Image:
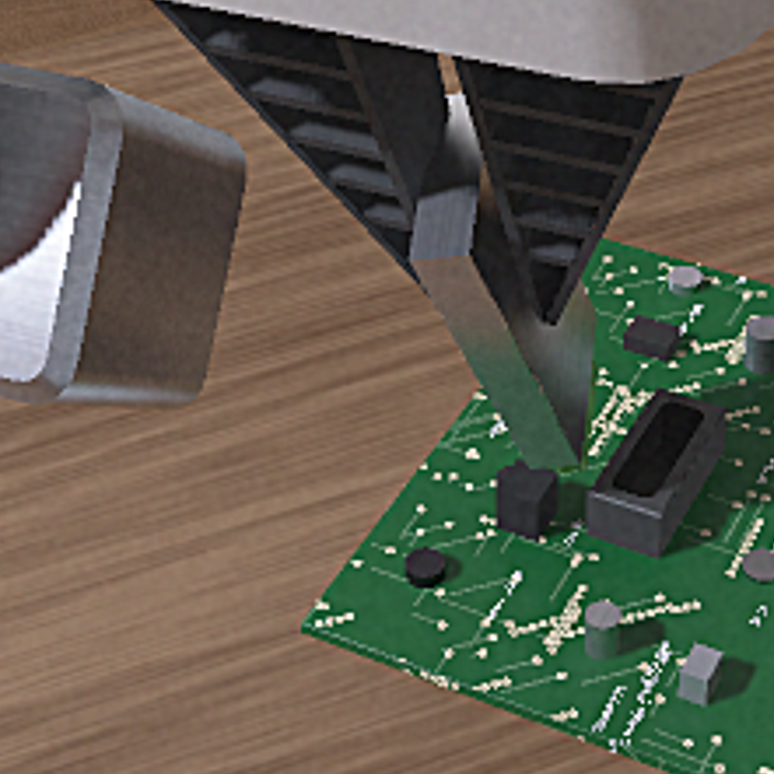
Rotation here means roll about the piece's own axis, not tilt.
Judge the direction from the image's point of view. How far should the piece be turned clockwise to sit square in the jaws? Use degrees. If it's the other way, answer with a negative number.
14.5
